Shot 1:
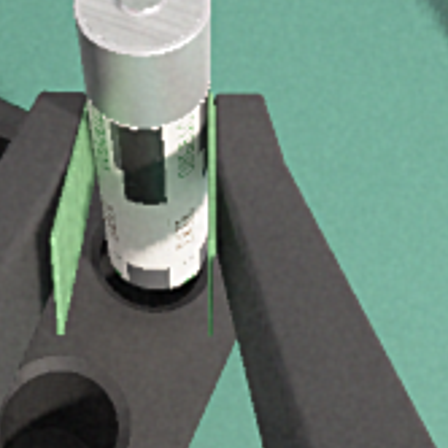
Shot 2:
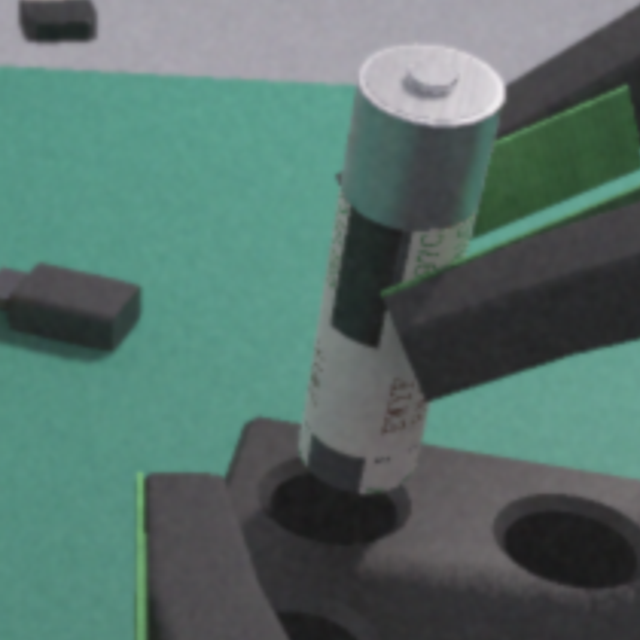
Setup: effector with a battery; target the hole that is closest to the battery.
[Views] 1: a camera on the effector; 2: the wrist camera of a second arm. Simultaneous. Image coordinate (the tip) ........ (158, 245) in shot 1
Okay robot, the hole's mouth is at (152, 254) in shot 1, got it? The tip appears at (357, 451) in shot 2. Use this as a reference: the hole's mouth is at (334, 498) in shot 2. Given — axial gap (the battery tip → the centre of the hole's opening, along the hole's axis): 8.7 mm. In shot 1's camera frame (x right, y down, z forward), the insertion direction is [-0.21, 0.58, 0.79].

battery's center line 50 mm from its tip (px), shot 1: (146, 73)
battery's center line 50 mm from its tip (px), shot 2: (411, 182)
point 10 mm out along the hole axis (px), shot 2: (341, 445)
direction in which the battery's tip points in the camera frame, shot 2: [-0.05, 0.69, 0.72]
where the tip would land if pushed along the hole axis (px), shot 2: (350, 497)
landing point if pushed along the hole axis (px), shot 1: (151, 266)
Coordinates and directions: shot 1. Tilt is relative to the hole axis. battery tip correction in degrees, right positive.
-11
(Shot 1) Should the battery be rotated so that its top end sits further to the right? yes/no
yes
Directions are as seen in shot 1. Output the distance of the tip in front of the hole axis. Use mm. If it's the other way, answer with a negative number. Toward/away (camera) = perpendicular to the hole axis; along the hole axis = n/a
3
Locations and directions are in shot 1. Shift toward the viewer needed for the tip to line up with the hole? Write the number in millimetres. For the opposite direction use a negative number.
-3
